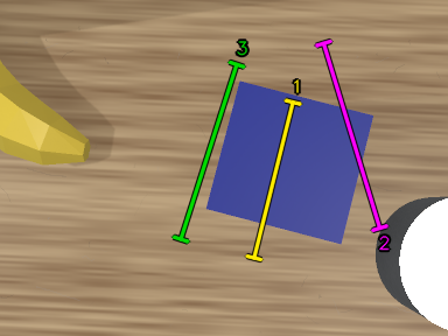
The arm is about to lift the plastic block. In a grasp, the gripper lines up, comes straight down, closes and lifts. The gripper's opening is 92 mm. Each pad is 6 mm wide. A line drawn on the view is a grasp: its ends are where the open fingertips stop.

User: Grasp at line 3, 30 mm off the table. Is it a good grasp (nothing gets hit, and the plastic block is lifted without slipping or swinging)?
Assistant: No.
